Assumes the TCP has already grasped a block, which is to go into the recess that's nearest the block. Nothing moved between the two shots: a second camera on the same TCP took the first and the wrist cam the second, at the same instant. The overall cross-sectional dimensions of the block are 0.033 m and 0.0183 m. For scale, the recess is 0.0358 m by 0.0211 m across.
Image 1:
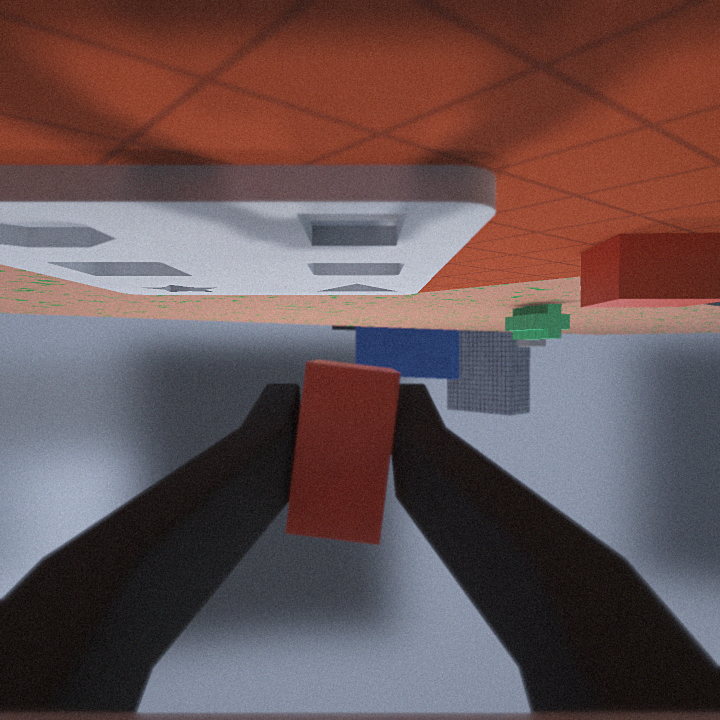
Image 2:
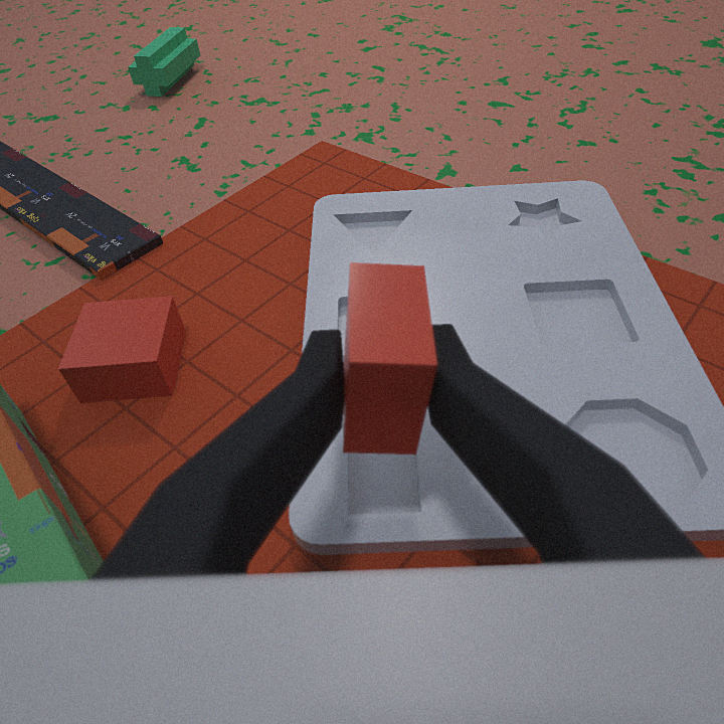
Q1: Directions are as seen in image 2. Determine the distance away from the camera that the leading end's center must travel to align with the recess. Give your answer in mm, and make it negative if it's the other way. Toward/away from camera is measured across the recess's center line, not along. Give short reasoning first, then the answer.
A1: Image 2: leading end at [377, 401], recess at [382, 460]
Image 1: leading end at [354, 365], recess at [353, 232]
Let g be the gap along the axis, d the offset away from image 2's camera, and s the offset to the right in image 2
s ≈ -0.3 mm
In image 2 it looks 15.4 mm out along the axis: 0.55 g + 0.83 d = 15.4
In image 1 it looks 28.7 mm out along the axis: 0.98 g + 0.19 d + 0.01 s = 28.7
Solving: g = 29.5 mm, d = -1.0 mm
Final answer: 1.0
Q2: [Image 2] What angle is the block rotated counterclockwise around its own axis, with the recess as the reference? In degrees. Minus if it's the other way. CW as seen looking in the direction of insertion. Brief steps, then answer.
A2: Across its leading end, its midline runs from [343, 400] to [411, 403]
Matched to the recess, that would run from [343, 400] to [411, 403]
So it's rolled about 0°
Final answer: 0
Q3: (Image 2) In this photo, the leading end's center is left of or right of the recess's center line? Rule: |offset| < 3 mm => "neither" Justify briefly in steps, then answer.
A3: Leading end at [377, 401], recess at [382, 460]
Gap along the axis ≈ 29.5 mm
Pushed straight in, it lands at [381, 462]
Its miss has a component of 1.1 px left
Scale that way ≈ 3.29 px/mm
Offset = 1.1 / 3.29 = 0.3 mm
Final answer: neither
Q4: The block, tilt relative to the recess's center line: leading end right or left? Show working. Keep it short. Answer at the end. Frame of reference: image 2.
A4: Leading end at [377, 401]
30 mm back along its center line: [388, 320]
If it were straight, that would be at [372, 319]
The difference has a component of 15.9 px right
At about 4.35 px/mm, that's 15.9 / 4.35 = 3.7 mm
Its back end leans asin(3.7 / 30) = 7° that way, so its leading end points left
Final answer: left
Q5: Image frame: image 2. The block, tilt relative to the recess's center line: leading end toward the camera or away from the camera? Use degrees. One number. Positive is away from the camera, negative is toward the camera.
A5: 0
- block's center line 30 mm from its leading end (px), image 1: [337, 500]
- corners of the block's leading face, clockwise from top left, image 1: [306, 361], [318, 359], [392, 368], [400, 373]
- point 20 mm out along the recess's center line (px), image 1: [353, 322]
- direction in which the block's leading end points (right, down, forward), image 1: [0.12, -0.99, -0.01]
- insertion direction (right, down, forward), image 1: [0.00, -1.00, -0.02]
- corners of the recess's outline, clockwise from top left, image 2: [348, 415], [413, 412], [421, 511], [347, 514]
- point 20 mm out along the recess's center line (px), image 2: [380, 420]
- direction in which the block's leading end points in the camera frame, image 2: [-0.07, 0.67, 0.73]
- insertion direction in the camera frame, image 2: [0.06, 0.68, 0.73]
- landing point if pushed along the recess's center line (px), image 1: [354, 231]
